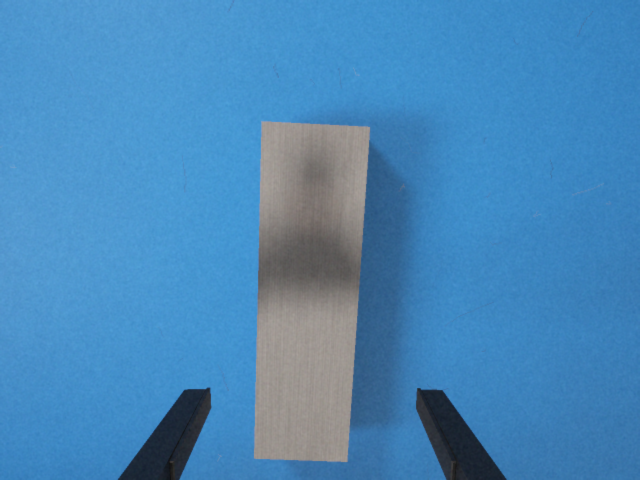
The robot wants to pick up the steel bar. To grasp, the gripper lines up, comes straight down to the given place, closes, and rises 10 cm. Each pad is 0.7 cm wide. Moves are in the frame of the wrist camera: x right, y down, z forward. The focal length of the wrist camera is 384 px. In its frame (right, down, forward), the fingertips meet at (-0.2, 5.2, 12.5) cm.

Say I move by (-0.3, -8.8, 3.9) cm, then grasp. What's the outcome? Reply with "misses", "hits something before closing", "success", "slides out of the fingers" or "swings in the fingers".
swings in the fingers

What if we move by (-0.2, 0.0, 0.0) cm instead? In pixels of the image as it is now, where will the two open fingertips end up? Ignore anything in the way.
(206, 397) and (411, 398)

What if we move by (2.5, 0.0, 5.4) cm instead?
(297, 350) and (440, 350)

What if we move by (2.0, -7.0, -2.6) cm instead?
(261, 168) and (519, 171)
